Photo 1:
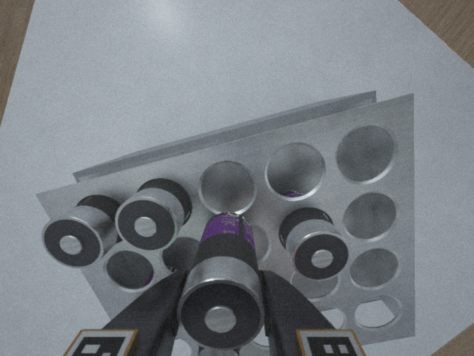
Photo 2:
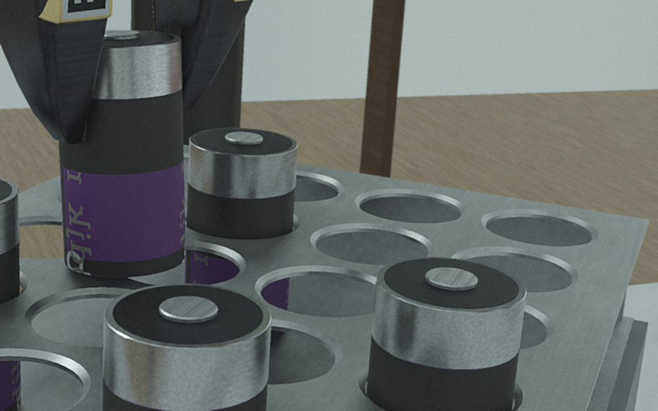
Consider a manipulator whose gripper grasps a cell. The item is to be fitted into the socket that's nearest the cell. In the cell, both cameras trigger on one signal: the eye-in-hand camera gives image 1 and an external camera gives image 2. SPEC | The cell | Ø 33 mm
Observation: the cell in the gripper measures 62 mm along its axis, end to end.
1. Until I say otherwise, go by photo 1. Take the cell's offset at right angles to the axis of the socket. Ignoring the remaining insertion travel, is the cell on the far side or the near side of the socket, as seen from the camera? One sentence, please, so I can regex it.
It is on the near side.

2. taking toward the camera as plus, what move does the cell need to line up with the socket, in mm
-10 mm

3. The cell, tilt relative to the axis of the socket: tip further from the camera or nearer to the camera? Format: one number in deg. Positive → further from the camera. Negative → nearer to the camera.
4

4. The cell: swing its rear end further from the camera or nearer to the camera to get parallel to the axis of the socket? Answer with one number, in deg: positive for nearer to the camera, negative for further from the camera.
-4
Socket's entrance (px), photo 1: [244, 246]
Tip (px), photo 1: [228, 234]
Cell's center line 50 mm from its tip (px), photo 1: [222, 293]
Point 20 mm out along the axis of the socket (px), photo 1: [245, 267]
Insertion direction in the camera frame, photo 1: [0.00, -0.29, 0.96]
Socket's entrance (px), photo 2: [179, 262]
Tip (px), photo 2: [125, 259]
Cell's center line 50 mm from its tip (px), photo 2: [119, 79]
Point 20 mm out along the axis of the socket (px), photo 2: [181, 193]
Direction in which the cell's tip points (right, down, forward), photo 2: [-0.01, 0.96, 0.27]
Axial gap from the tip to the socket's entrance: 1 mm
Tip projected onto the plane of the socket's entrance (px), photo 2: [125, 263]
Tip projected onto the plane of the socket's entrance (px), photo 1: [228, 233]

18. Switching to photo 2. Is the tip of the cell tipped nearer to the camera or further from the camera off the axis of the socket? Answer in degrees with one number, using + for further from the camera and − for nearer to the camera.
-2

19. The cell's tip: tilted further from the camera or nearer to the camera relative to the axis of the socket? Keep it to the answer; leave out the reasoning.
Nearer
